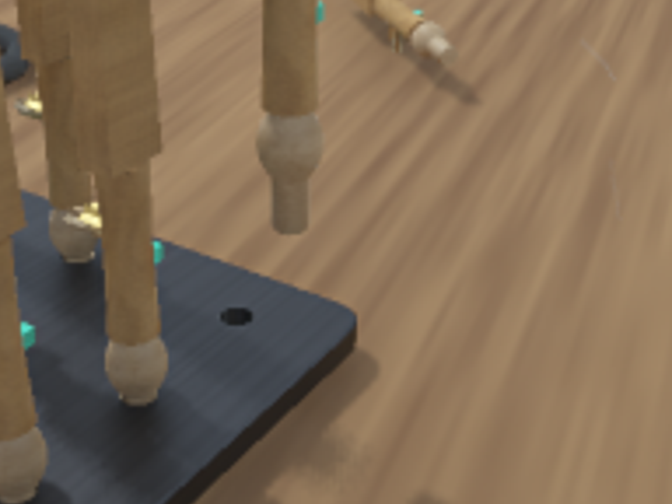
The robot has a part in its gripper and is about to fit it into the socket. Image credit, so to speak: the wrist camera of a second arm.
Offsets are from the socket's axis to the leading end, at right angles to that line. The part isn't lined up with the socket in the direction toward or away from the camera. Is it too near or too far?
Too near

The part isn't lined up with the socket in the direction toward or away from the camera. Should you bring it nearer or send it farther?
Farther

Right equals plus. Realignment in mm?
-7.6 mm

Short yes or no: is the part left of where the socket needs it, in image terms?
No
